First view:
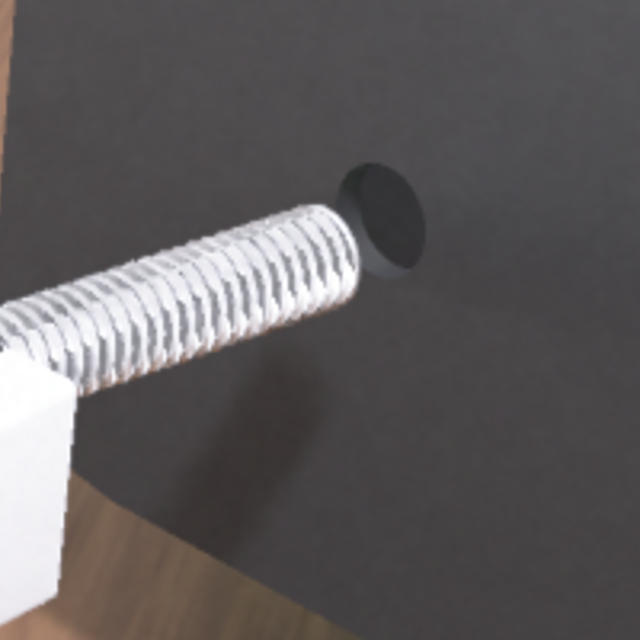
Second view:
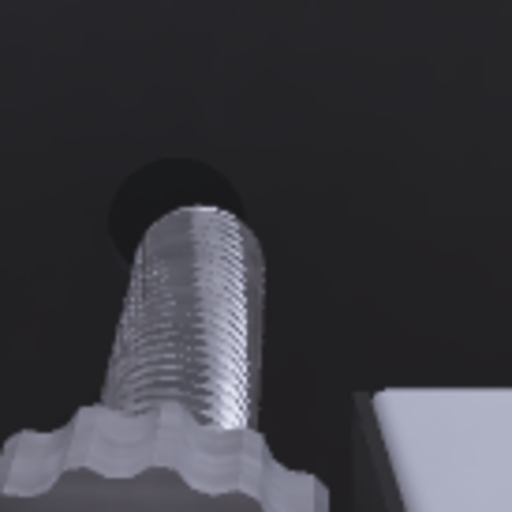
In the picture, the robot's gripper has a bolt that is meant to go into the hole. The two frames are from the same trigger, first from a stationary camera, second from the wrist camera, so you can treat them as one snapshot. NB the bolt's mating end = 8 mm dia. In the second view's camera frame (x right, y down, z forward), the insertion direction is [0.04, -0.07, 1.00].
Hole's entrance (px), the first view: (380, 220)
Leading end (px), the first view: (326, 255)
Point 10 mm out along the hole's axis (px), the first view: (291, 253)
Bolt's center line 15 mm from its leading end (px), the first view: (172, 307)
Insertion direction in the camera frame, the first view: [0.66, -0.33, 0.68]
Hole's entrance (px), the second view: (177, 226)
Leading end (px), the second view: (200, 267)
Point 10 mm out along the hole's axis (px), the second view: (181, 273)
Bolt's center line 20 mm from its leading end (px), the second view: (181, 396)
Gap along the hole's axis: 7 mm
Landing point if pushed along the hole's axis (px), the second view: (196, 232)
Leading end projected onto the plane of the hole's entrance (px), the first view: (391, 231)
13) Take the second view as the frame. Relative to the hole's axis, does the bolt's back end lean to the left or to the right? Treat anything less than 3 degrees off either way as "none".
Left
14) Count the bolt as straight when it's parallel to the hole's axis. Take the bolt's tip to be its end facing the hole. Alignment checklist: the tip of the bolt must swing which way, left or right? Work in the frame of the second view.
left
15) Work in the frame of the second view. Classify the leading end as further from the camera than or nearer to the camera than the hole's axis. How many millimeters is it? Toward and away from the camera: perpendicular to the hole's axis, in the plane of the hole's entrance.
0 mm
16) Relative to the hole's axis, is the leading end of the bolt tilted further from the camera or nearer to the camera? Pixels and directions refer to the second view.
Nearer
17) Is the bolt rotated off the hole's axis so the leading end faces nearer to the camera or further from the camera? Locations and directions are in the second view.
Nearer
